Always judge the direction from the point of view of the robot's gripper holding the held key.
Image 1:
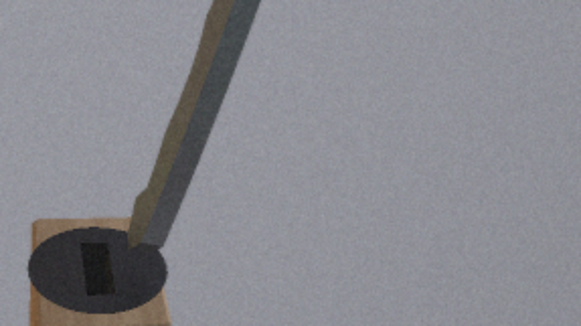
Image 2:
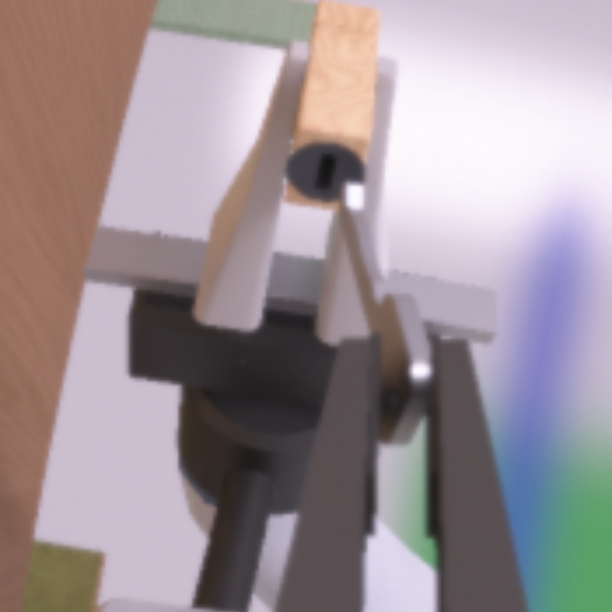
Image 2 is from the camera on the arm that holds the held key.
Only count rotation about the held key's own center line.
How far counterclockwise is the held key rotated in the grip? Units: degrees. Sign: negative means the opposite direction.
-15
